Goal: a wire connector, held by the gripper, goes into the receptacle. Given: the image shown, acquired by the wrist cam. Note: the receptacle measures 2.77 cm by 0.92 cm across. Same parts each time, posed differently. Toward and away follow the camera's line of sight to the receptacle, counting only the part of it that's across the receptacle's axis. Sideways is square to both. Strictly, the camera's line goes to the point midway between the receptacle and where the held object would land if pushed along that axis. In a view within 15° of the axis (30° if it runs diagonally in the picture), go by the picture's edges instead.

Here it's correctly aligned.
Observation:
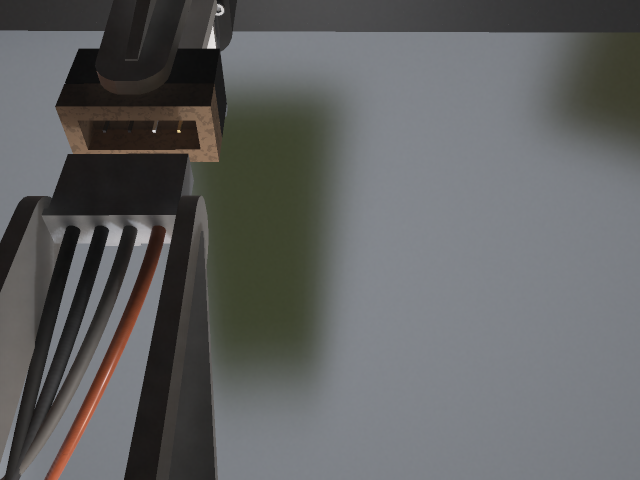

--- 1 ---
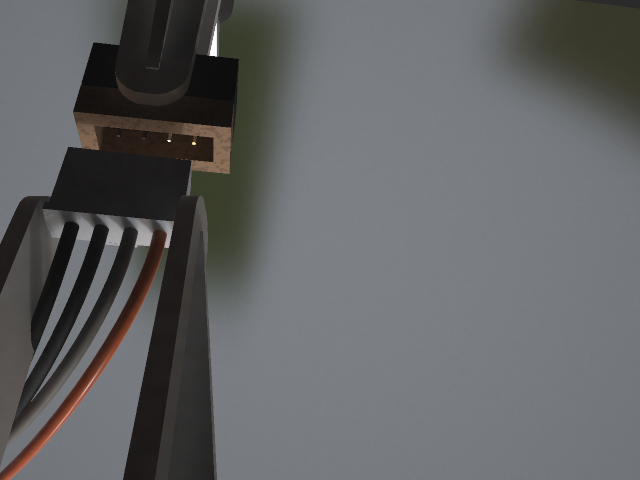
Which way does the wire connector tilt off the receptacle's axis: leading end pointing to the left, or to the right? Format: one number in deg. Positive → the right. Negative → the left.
1
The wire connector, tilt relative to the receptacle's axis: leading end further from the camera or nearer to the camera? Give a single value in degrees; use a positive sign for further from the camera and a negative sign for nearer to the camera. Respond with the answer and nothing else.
7
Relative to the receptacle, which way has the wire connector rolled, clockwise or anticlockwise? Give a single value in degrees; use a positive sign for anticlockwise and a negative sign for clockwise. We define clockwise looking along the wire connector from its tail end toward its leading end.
-2

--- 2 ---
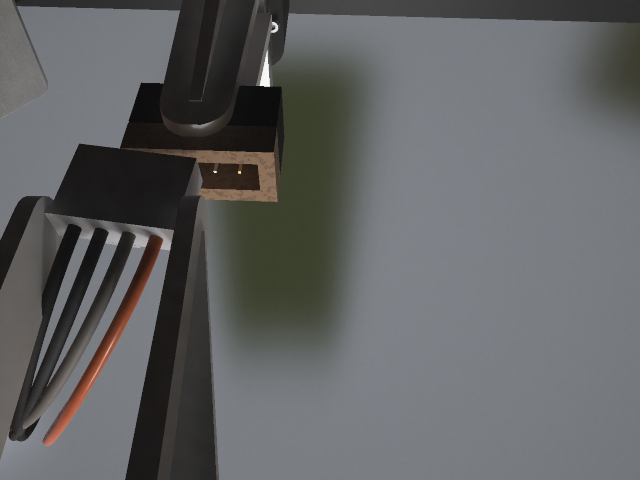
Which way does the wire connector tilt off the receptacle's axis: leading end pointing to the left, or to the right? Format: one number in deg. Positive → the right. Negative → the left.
4
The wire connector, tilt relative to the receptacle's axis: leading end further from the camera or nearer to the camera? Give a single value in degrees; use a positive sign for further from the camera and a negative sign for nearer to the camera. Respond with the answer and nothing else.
-8
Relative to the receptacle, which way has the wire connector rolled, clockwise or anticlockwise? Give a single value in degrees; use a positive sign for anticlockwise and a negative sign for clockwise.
0

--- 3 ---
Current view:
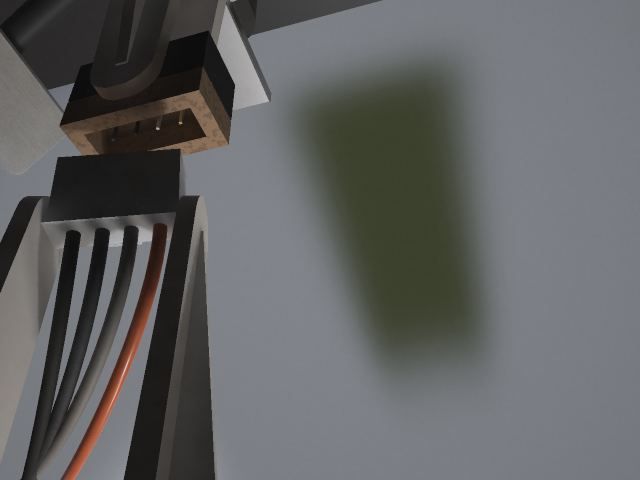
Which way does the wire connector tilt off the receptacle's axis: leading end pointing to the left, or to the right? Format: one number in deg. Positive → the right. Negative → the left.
-6
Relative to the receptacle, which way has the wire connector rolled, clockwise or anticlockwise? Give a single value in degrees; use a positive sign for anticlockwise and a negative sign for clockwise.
-17

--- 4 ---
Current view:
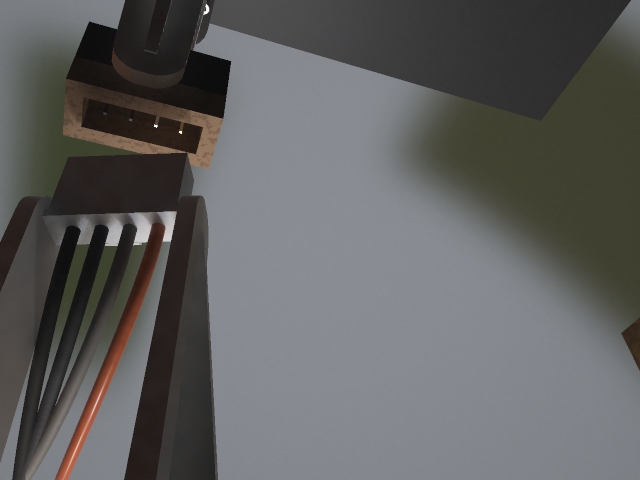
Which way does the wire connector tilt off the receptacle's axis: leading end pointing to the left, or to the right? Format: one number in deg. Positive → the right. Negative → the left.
1
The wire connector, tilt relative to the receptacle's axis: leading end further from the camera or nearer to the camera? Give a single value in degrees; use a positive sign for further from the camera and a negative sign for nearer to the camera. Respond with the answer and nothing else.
2
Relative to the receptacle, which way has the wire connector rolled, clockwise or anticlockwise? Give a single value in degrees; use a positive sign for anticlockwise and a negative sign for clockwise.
21

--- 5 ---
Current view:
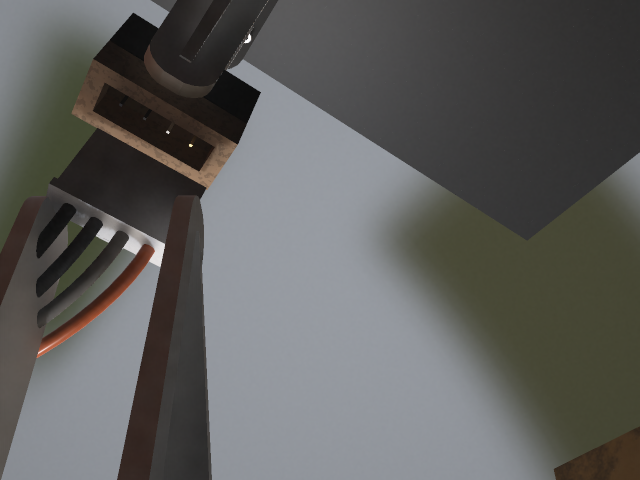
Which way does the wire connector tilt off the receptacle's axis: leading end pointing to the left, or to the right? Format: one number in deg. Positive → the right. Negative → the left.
2
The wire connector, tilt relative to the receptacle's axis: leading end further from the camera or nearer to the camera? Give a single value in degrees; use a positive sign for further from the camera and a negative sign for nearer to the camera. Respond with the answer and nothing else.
-8
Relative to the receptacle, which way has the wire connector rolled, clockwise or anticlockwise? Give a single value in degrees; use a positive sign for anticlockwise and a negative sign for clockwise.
4
